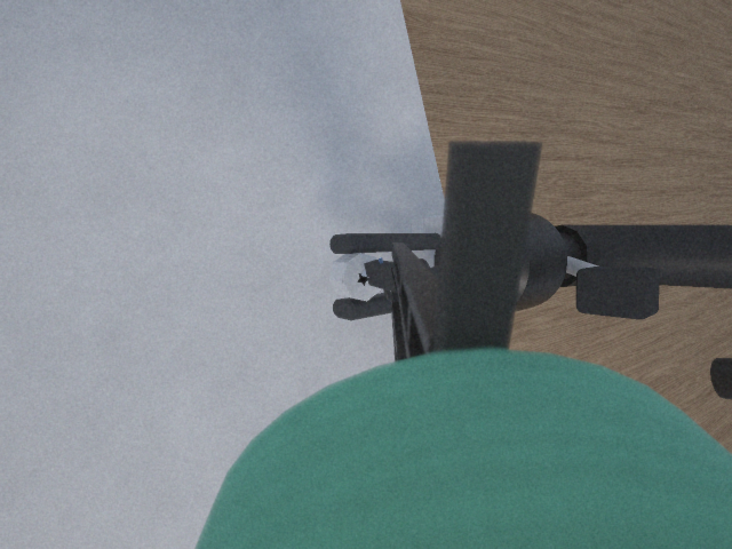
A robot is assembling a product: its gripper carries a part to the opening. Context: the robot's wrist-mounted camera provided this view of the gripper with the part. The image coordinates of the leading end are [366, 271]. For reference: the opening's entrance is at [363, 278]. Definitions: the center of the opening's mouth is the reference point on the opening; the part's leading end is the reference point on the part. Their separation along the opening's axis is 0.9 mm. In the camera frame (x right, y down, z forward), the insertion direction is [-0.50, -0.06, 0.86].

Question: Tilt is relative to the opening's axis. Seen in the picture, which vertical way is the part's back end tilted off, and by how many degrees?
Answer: Down, 2.7°
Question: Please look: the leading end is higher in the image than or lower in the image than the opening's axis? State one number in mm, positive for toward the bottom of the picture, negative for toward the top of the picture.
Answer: -4
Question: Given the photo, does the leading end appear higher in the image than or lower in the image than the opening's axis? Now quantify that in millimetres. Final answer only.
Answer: 4 mm higher
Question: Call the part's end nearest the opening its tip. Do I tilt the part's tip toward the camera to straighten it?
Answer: Yes.
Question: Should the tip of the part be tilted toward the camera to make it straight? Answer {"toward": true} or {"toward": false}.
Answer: {"toward": true}
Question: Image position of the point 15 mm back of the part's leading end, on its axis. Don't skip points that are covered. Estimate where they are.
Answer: [380, 274]
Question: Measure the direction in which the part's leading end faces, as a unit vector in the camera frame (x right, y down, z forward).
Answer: [-0.44, -0.10, 0.89]
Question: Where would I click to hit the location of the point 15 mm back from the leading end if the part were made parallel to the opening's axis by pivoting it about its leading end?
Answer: [382, 272]
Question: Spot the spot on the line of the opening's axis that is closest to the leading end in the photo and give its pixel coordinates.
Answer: [364, 278]
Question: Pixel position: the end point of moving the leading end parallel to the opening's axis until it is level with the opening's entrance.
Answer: [366, 271]
